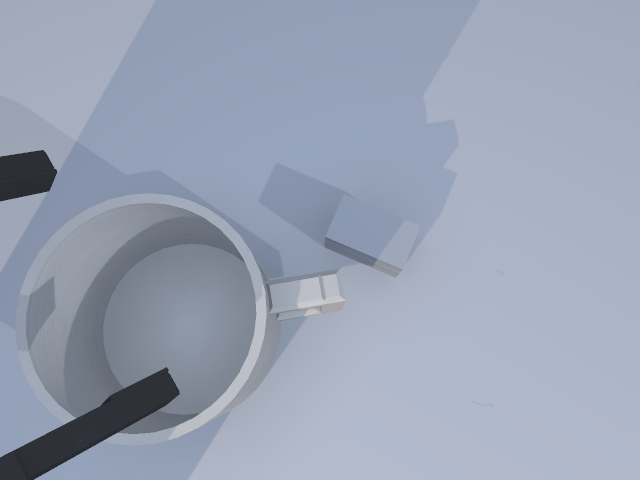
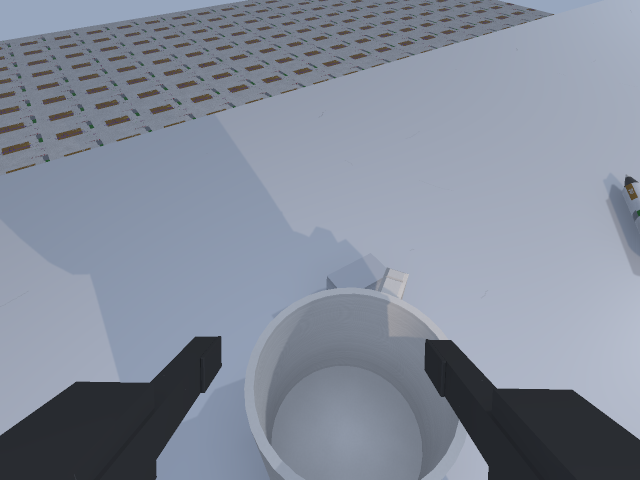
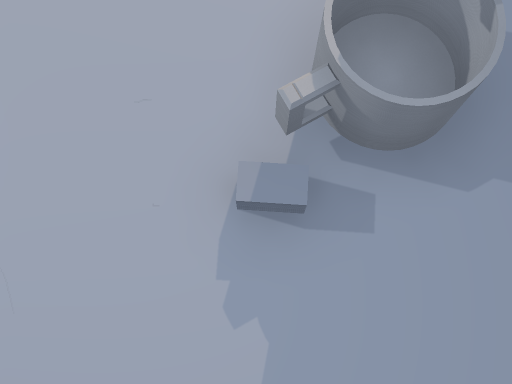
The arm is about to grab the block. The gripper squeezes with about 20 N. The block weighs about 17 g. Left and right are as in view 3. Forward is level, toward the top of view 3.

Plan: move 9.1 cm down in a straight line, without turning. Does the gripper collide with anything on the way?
Yes.
